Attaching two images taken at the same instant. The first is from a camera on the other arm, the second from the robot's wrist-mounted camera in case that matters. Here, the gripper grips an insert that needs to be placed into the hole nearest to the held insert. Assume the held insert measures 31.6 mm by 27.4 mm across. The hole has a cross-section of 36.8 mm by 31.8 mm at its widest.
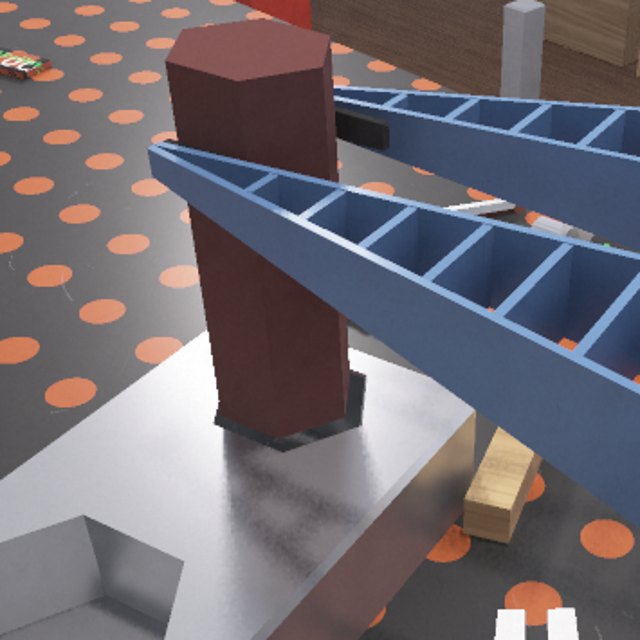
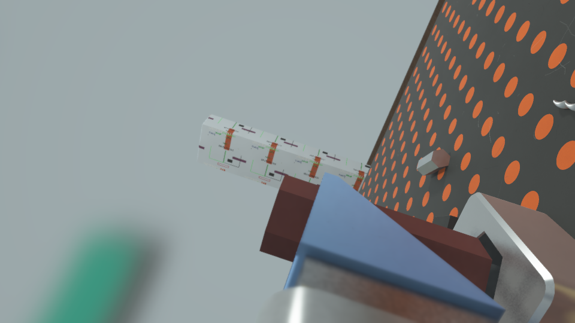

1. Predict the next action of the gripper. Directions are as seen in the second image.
It's lined up and straight, so guide it straight in.
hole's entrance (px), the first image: (292, 398)
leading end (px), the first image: (287, 394)
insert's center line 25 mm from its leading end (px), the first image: (277, 303)
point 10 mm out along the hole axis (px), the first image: (289, 363)
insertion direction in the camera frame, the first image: [-0.06, 0.77, 0.64]
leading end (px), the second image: (468, 277)
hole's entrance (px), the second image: (473, 278)
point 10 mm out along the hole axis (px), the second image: (448, 270)
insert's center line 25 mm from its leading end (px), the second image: (406, 256)
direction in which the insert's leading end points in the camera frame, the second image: [0.95, 0.31, -0.03]
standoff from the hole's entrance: 1.3 mm
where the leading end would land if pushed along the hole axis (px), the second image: (471, 278)
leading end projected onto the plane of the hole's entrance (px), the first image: (287, 399)
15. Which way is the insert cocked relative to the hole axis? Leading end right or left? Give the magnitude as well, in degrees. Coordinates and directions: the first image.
0°
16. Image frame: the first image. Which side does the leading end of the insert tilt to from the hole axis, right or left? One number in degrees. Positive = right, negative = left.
0
